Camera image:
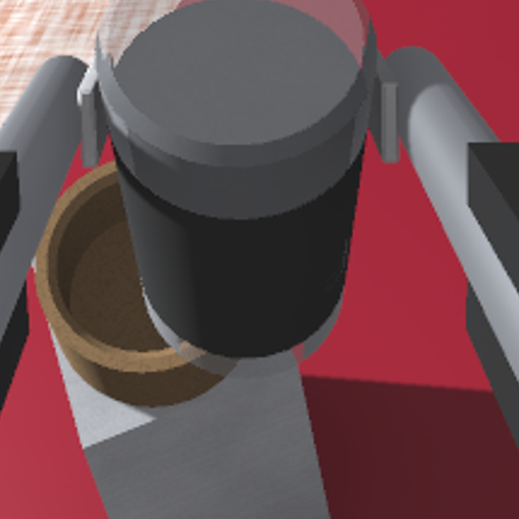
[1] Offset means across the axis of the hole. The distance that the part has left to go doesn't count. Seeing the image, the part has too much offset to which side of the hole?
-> The right
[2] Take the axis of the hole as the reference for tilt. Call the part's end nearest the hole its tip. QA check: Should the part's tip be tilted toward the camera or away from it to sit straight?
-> The tip should be tilted 2° away from the camera.
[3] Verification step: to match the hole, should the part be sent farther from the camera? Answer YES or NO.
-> YES
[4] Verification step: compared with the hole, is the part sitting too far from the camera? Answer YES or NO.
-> NO
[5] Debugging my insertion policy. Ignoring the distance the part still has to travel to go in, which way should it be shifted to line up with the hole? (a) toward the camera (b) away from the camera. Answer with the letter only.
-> b
